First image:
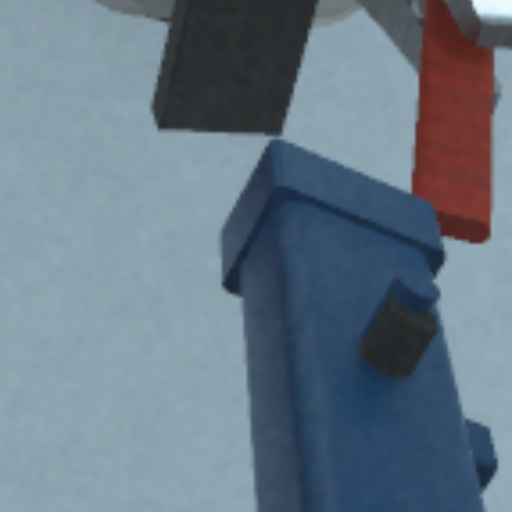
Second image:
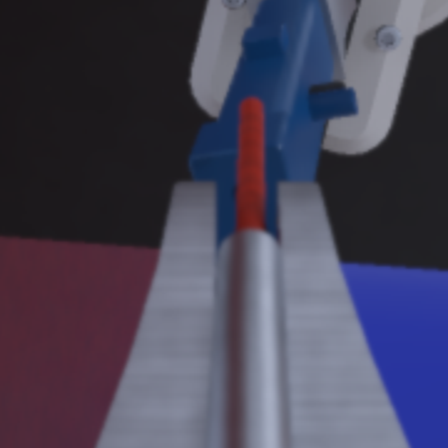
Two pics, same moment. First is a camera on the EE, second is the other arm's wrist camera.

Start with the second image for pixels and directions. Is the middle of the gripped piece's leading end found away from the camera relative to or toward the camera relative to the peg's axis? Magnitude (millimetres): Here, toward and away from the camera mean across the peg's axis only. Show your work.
The second image: leading end at (249, 213), peg at (251, 130)
The first image: leading end at (327, 219), peg at (450, 225)
Let g be the gap along the axis, d the offset away from the second image's camera, and s the offset to the right in the second image
s ≈ -0.1 mm
In the second image it looks -8.5 mm out along the axis: 0.31 g - 0.95 d = -8.5
In the first image it looks 0.0 mm out along the axis: 0.56 g - 0.19 d - 0.81 s = 0.0
Solving: g = 3.3 mm, d = 10.0 mm
Answer: away, 10.0 mm
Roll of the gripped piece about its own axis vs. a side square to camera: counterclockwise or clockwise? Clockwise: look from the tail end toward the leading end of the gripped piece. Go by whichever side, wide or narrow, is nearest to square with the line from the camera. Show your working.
Across its leading end, its midline runs from (203, 220) to (296, 206)
Square to the camera, that would run from (203, 200) to (296, 226)
So it's rolled about 27° clockwise
Answer: clockwise
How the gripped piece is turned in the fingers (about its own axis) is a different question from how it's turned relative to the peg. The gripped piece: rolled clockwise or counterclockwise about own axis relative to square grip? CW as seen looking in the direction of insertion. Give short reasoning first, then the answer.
Across its leading end, its midline runs from (203, 220) to (296, 206)
Square in the fingers, that would run from (203, 201) to (296, 226)
So it's rolled about 26° clockwise
Answer: clockwise
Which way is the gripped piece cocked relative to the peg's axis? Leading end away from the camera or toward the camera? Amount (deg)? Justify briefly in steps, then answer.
Leading end at (249, 213)
50 mm back along its center line: (295, 38)
If it were straight, that would be at (251, 79)
The difference has a component of 42.7 px toward the camera
At about 7.02 px/mm, that's 42.7 / 7.02 = 6.1 mm
Its tail end leans asin(6.1 / 50) = 7° that way, so its leading end points away from the camera
Answer: away, 7 degrees
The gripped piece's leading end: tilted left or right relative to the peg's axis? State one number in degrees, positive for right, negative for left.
-7
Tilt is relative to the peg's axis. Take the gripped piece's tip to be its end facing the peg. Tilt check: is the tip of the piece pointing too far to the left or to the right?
left
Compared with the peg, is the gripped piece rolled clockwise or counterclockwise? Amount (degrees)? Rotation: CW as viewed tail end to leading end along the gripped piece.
clockwise, 14 degrees
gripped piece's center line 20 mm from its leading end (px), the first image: (347, 355)
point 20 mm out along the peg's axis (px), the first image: (443, 379)
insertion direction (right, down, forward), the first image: [0.04, -0.58, 0.82]
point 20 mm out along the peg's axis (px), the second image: (251, 75)
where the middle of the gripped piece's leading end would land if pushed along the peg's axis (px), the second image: (249, 225)
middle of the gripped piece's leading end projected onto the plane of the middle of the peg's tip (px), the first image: (330, 197)
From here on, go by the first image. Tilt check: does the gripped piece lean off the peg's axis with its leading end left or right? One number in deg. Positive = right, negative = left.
-8
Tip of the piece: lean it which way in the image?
Right
